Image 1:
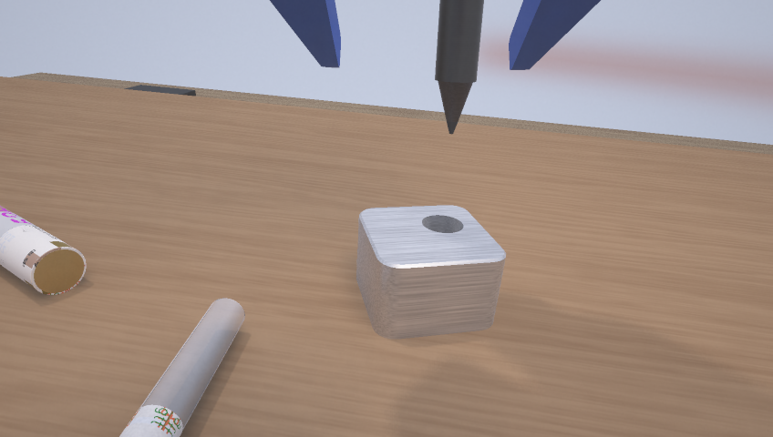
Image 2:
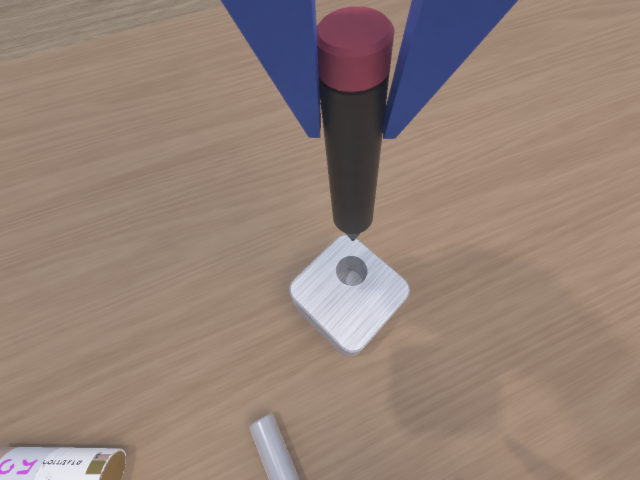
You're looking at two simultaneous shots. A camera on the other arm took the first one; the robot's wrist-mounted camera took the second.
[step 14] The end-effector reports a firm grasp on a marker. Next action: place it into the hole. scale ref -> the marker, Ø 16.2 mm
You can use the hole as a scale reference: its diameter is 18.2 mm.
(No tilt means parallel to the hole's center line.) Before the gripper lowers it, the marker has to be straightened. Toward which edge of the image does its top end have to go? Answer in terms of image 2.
Right

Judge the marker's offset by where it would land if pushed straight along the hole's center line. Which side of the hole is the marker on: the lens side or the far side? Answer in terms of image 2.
the far side

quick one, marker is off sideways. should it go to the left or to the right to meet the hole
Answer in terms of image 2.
to the right

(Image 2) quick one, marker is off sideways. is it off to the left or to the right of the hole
to the left
